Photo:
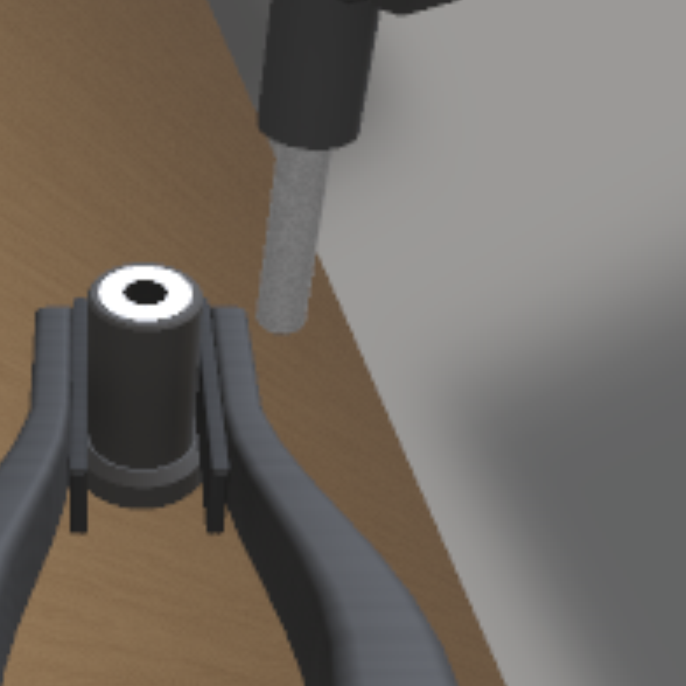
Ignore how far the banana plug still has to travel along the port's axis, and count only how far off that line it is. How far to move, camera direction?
19.2 mm away from the camera.
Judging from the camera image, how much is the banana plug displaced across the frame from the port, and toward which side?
12.3 mm toward the right
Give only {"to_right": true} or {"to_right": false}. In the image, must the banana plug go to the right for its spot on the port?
{"to_right": false}
